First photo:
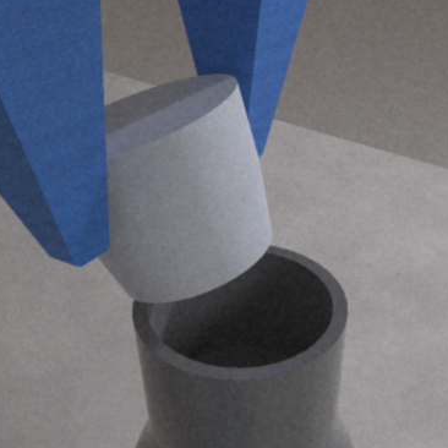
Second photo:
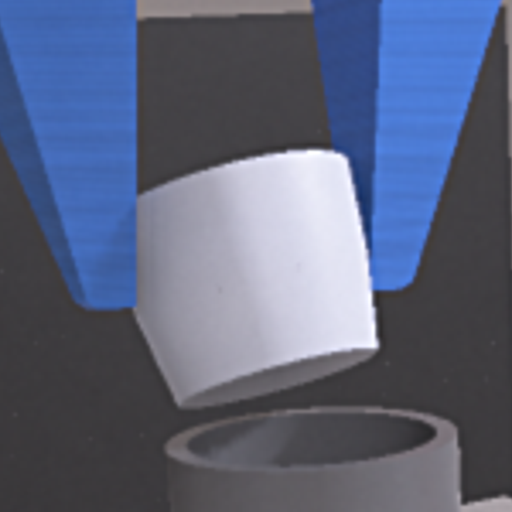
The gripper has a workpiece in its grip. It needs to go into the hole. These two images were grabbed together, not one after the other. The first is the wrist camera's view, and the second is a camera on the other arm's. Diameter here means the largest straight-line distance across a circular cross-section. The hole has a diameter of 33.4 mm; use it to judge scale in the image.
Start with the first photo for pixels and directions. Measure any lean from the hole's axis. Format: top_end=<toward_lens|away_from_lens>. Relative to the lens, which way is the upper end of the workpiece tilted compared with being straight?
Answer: top_end=away_from_lens

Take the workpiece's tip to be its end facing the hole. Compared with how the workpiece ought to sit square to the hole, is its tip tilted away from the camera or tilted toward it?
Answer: Toward it

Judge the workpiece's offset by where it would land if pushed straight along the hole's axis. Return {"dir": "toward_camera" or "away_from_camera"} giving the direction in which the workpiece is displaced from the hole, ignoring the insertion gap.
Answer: {"dir": "away_from_camera"}

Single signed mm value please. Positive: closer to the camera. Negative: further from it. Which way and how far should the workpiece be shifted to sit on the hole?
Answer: 5.6

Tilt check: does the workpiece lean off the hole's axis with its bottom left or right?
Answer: Right

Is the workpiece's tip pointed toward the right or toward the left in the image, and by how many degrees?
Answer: Toward the right, 19°
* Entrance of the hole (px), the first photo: [241, 303]
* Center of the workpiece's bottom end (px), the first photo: [197, 256]
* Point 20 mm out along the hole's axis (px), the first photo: [239, 208]
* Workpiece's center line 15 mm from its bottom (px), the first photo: [163, 181]
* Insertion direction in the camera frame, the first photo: [-0.06, 0.74, 0.67]
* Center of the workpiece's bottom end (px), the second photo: [278, 378]
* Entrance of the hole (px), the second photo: [311, 437]
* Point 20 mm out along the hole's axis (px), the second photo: [303, 287]
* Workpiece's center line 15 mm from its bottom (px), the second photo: [248, 273]
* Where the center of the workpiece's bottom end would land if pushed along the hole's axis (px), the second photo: [281, 426]
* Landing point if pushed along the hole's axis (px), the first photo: [200, 286]

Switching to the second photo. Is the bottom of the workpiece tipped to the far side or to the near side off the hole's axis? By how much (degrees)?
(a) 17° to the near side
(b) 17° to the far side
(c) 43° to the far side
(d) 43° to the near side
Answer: a

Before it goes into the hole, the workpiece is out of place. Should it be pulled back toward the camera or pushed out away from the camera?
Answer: Pulled back
